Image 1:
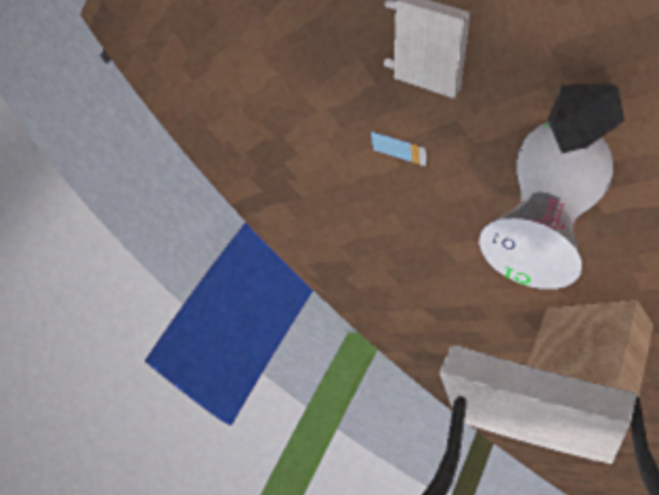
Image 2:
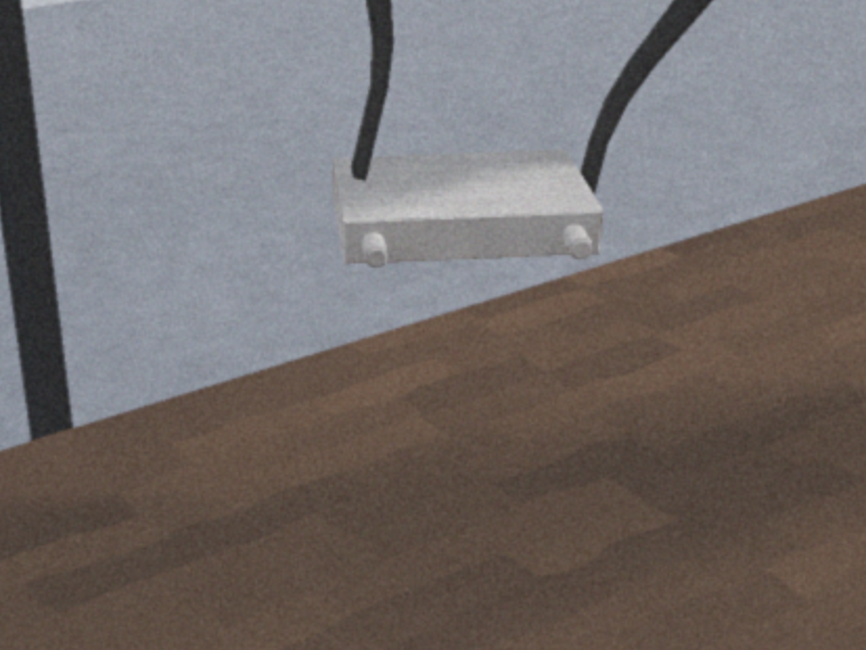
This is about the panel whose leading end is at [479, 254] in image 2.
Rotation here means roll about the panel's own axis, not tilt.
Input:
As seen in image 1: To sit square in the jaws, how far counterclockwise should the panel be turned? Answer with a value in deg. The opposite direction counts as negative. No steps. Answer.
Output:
17
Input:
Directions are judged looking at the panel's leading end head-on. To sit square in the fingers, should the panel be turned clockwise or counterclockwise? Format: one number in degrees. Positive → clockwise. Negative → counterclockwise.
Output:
17
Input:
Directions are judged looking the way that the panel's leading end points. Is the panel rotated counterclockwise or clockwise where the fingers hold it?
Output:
Clockwise
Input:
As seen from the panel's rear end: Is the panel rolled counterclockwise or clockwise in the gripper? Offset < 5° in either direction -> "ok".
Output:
Clockwise
